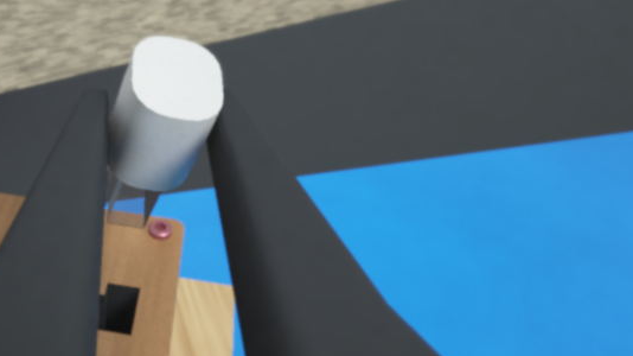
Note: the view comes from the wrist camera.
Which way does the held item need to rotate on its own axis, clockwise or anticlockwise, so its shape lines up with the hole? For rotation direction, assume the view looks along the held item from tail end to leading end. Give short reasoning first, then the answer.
Across its leading end, its midline runs from (102, 194) to (149, 201)
Matched to the hole, that would run from (102, 191) to (149, 205)
So it's rolled about 10° anticlockwise
Final answer: Clockwise

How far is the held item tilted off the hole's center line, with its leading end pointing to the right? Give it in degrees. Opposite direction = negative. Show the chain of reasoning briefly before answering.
Leading end at (126, 198)
30 mm back along its center line: (171, 91)
If it were straight, that would be at (135, 50)
The difference has a component of 37.6 px to the right
At about 6.57 px/mm, that's 37.6 / 6.57 = 5.7 mm
Its tail end leans asin(5.7 / 30) = 11° that way, so its leading end points to the left
Final answer: -11

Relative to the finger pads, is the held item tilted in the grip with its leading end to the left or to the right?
Left

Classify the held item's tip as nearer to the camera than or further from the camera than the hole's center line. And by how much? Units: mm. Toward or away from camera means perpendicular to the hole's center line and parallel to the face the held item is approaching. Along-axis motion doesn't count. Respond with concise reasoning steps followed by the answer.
Leading end at (126, 198), hole at (118, 308)
Gap along the axis ≈ 28.7 mm
Pushed straight in, it lands at (119, 308)
Its miss has a component of 0.5 px nearer to the camera
Scale that way ≈ 4.0 px/mm
Offset = 0.5 / 4.0 = 0.1 mm
Final answer: Nearer, 0.1 mm

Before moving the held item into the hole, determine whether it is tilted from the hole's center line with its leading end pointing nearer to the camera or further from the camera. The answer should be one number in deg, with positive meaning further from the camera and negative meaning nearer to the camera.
17
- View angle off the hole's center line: 41°
